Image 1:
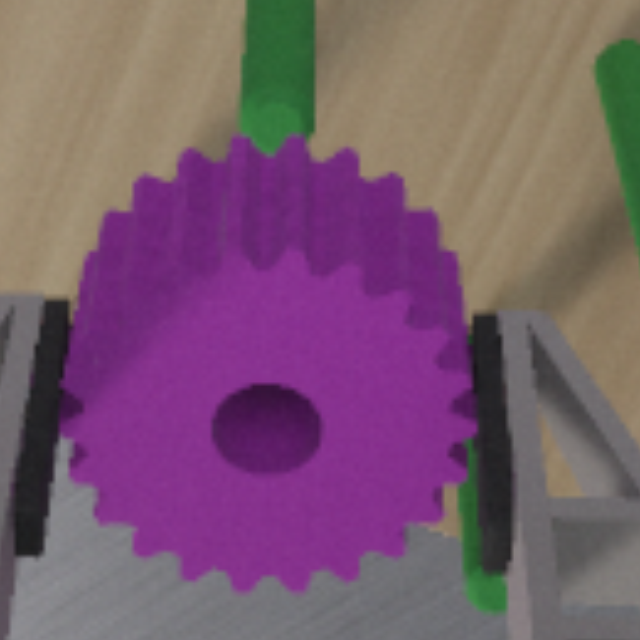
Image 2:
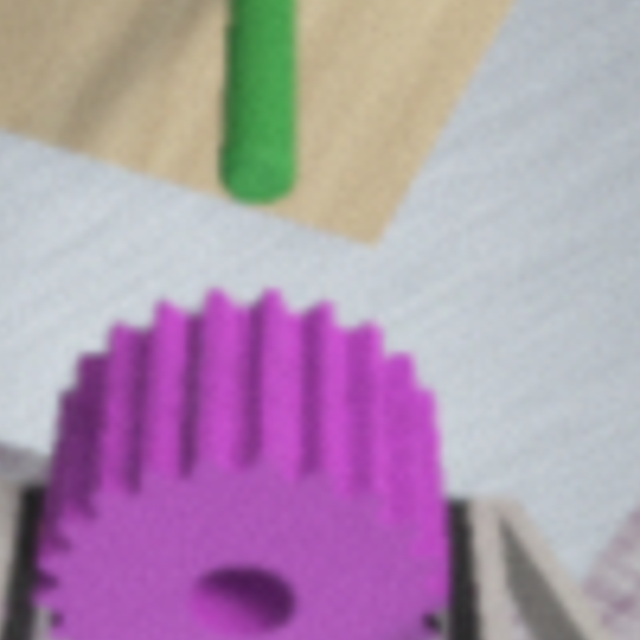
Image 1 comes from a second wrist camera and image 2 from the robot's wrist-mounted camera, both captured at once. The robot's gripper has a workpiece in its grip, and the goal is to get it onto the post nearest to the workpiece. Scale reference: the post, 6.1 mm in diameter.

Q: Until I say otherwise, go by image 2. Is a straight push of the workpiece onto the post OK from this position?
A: Yes. It's lined up and straight, so guide it straight on.
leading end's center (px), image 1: (271, 304)
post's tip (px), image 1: (276, 126)
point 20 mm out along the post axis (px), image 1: (272, 254)
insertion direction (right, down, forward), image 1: [0.04, -0.48, 0.88]
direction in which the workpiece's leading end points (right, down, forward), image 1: [0.04, -0.48, 0.88]
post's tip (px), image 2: (257, 183)
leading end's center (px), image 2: (247, 432)
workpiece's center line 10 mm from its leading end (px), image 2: (244, 541)
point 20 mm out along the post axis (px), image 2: (251, 362)
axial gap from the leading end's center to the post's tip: 26.9 mm
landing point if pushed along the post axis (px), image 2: (256, 183)
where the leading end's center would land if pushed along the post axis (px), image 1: (277, 126)
